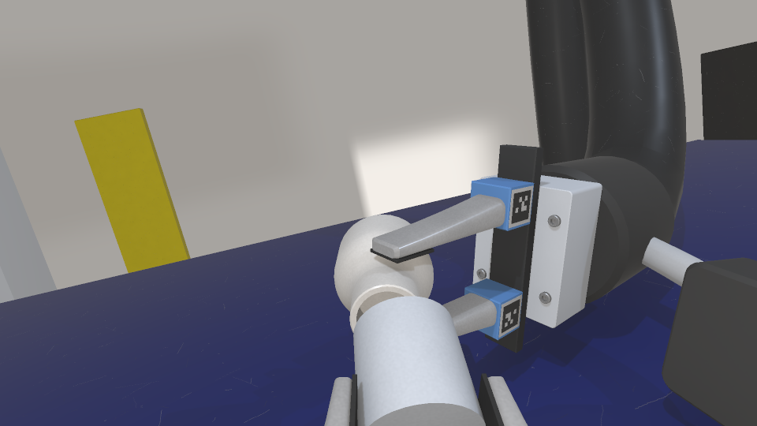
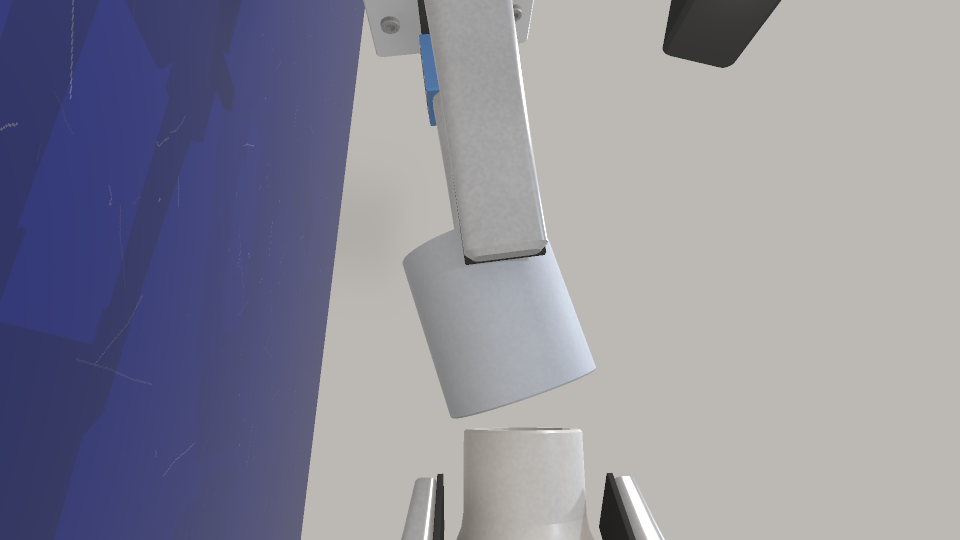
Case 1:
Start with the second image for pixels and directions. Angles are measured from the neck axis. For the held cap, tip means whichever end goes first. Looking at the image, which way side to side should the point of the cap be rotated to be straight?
Left

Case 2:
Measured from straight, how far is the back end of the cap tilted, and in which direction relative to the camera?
6.7°, toward the camera

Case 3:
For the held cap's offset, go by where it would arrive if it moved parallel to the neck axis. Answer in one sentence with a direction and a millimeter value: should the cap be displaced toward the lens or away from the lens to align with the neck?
It should be displaced 4.4 mm away from the lens.

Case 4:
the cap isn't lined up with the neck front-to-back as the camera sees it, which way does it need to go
back, away from the camera
